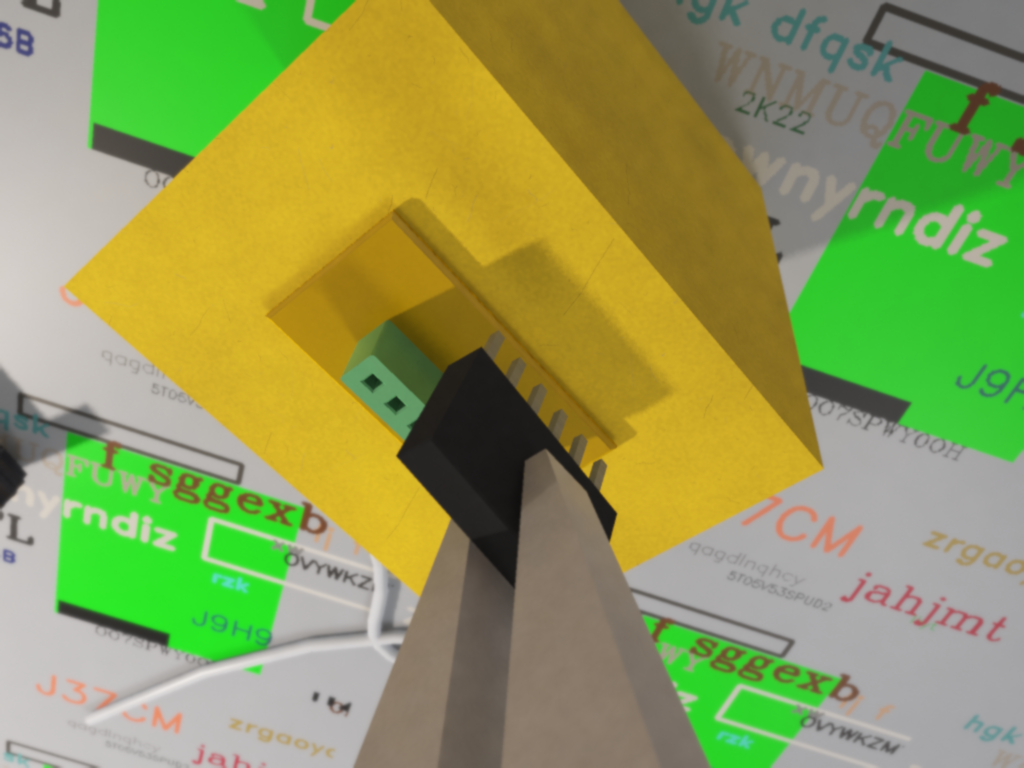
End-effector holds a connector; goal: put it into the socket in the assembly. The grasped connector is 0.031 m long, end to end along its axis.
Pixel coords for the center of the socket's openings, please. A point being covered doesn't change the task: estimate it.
[430, 437]
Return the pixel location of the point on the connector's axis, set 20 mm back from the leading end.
[516, 487]
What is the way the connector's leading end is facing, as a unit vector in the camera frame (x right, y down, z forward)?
[0.25, -0.54, 0.80]
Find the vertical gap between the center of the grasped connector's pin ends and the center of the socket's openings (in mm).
2.4 mm
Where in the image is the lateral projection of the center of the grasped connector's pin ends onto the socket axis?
[427, 446]
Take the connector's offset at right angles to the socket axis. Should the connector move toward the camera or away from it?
away
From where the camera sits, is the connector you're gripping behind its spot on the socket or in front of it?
In front
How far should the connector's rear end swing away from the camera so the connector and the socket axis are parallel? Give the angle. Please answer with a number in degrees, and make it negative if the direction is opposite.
-2
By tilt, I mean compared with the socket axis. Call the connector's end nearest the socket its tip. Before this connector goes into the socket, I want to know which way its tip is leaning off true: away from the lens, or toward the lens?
Toward the lens
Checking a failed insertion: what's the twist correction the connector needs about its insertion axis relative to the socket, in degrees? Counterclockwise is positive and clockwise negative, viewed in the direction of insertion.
3°
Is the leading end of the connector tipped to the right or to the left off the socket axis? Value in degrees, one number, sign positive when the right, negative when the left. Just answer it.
+8
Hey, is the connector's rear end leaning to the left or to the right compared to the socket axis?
left
